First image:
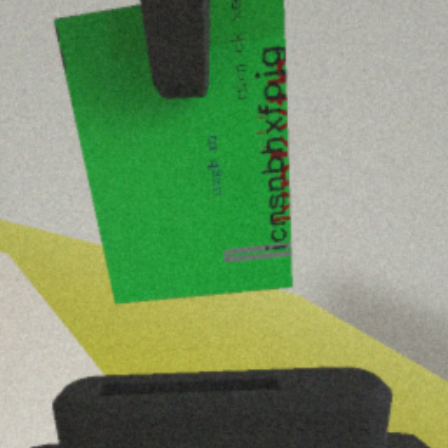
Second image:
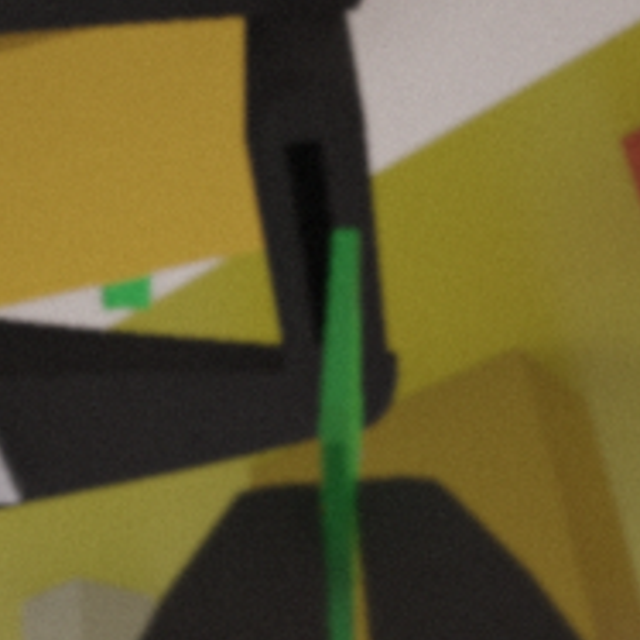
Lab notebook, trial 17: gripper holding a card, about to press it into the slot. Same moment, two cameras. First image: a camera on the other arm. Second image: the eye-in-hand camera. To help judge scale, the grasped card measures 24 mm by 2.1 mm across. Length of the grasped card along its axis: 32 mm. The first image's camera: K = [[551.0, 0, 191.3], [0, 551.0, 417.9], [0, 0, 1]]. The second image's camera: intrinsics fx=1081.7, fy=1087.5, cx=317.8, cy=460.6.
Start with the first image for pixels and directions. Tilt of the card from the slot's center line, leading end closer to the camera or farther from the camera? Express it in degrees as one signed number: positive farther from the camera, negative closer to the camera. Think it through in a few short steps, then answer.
If it were straight, the card would be seen about 74° from end-on
It's seen about 69° from end-on
Its back end leans 74 - 69 = 5° closer to the camera, so its leading end points farther from the camera
Answer: 5
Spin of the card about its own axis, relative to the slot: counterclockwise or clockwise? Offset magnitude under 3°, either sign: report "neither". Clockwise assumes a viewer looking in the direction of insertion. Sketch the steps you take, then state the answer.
Across its leading end, its midline runs from (116, 301) to (292, 285)
Matched to the slot, that would run from (115, 304) to (291, 282)
So it's rolled about 5° clockwise
Answer: clockwise
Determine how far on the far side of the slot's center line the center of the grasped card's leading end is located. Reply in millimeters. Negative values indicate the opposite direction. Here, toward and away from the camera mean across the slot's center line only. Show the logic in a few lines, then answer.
The first image: leading end at (202, 293), slot at (188, 386)
The second image: leading end at (348, 337), slot at (317, 250)
Let g be the gap along the axis, d the offset away from the first image's camera, and s the offset to the right in the first image
s ≈ 2.5 mm
In the first image it looks 12.4 mm out along the axis: 0.91 g + 0.42 d - 0.01 s = 12.4
In the second image it looks 2.3 mm across the axis (right is positive): 1.0 d + 0.06 s = 2.3
Solving: g = 12.7 mm, d = 2.2 mm
Answer: 2.2
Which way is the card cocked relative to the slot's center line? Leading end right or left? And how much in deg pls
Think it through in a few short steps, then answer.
Leading end at (202, 293)
20 mm back along its center line: (182, 129)
If it were straight, that would be at (196, 126)
The difference has a component of 14.7 px left
At about 8.55 px/mm, that's 14.7 / 8.55 = 1.7 mm
Its back end leans asin(1.7 / 20) = 5° that way, so its leading end points right
Answer: right, 5°
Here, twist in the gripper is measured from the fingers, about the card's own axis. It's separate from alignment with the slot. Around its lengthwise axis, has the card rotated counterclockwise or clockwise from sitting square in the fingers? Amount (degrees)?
0°
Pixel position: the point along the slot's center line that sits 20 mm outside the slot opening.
(180, 241)
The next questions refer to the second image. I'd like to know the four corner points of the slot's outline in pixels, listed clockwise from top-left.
(283, 143), (321, 138), (347, 342), (315, 346)
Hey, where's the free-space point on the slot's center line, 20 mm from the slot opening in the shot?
(328, 367)
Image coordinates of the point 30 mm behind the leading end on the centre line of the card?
(339, 544)
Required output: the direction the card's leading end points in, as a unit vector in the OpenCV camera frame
[0.05, -0.64, 0.77]
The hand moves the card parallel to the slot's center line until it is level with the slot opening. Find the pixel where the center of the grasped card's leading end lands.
(340, 267)
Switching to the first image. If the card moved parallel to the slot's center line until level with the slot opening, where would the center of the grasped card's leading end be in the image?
(205, 379)
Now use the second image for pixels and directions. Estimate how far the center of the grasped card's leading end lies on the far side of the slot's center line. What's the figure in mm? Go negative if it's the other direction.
2.4
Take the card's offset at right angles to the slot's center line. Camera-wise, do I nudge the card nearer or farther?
nearer
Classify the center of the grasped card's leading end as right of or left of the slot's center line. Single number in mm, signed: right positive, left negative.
2.3
